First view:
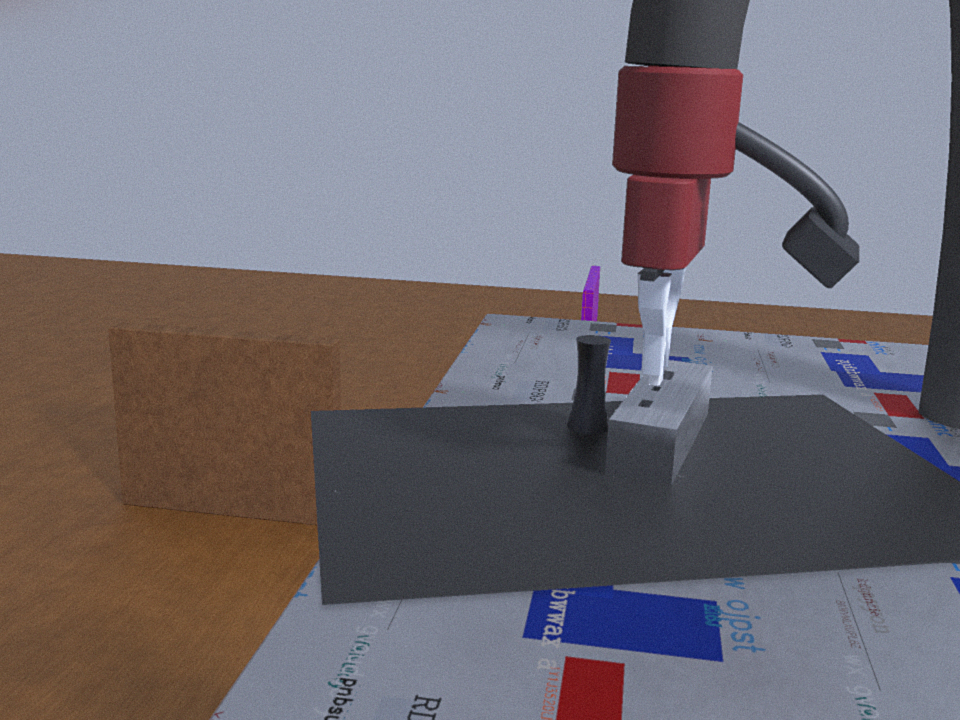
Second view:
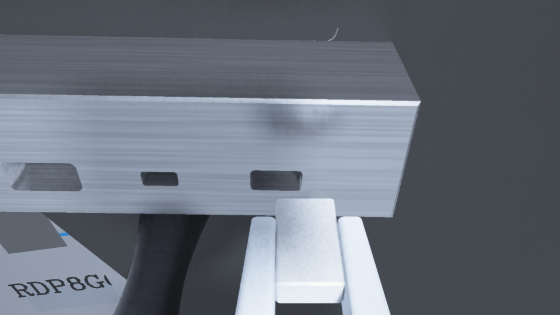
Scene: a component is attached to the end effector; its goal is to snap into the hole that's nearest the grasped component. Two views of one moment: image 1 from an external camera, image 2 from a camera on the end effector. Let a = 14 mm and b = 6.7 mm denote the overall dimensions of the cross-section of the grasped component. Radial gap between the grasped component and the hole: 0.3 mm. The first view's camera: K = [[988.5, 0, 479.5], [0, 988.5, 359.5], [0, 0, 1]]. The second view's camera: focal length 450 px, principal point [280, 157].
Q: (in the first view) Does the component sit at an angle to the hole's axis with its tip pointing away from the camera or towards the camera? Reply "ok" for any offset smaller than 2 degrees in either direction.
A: ok
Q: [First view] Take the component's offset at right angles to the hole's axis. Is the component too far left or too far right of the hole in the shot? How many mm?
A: Right, 4.9 mm
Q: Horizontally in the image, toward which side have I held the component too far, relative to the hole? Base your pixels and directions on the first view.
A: The right.
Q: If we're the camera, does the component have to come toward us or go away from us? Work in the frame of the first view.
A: away from us
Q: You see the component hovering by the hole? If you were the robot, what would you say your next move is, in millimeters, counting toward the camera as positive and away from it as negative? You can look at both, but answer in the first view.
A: -8.0 mm
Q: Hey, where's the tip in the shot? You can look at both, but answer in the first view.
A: [655, 382]
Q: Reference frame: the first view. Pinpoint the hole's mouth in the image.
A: [645, 403]
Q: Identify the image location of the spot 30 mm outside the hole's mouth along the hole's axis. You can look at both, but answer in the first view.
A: [649, 357]
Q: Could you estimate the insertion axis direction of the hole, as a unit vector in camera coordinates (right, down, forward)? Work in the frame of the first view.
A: [-0.03, 0.96, 0.29]
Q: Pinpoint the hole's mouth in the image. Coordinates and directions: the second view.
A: [276, 180]
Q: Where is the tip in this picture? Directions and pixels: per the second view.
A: [304, 207]
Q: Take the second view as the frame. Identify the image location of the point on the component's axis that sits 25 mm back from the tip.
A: [309, 294]
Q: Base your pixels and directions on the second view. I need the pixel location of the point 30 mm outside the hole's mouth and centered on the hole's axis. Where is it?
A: [275, 265]
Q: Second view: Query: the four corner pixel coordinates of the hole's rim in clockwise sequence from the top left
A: [249, 170], [302, 171], [301, 190], [250, 190]
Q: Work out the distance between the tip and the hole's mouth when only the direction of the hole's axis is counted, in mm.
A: 17.1 mm
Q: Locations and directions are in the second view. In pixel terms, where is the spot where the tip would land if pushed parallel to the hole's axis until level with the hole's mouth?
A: [301, 163]
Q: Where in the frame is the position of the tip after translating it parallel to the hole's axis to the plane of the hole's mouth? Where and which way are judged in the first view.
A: [653, 408]
